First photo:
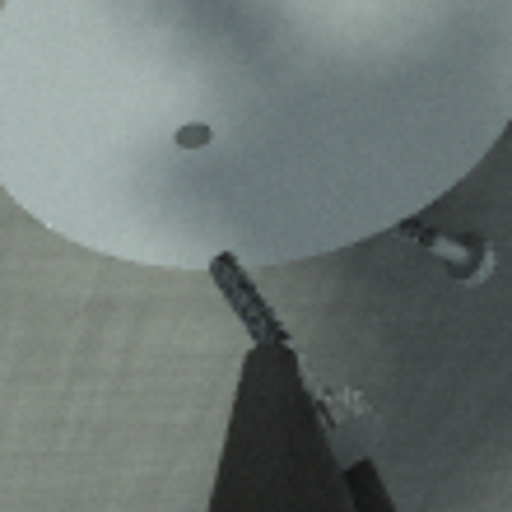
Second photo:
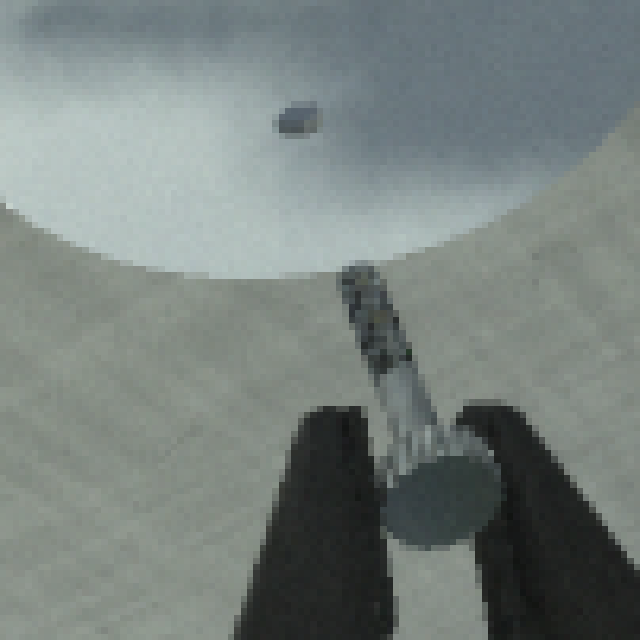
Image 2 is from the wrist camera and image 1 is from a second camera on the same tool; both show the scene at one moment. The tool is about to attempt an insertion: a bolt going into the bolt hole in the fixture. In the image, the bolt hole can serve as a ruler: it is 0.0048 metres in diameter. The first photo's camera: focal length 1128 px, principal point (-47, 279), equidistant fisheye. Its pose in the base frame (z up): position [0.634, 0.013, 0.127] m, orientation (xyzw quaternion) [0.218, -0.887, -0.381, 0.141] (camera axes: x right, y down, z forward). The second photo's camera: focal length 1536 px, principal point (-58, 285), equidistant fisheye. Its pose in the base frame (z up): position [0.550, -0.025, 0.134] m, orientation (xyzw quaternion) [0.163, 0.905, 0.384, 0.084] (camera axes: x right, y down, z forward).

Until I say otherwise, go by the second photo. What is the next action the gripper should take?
Swing the bolt's tail end 5 degrees left and 19 degrees away from the camera, pivoting on its leading end. Shift the bolt 2.0 mm left and 1.0 mm towards the camera. Then slide it straight in.
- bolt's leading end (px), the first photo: (222, 264)
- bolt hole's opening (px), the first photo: (193, 135)
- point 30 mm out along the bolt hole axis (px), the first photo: (229, 336)
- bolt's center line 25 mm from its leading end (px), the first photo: (322, 413)
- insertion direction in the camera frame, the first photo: [-0.01, -0.82, 0.57]
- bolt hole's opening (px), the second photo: (299, 120)
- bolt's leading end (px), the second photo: (357, 279)
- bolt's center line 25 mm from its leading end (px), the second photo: (427, 462)
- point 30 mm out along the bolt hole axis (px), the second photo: (356, 386)
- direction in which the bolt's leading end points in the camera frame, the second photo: [0.00, -0.56, 0.83]
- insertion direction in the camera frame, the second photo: [-0.02, -0.81, 0.59]
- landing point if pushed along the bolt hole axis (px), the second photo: (321, 122)
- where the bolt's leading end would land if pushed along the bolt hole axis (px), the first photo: (199, 145)

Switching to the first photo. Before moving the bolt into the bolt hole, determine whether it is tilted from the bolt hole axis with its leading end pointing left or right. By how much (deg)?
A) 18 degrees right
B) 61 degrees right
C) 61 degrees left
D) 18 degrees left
D
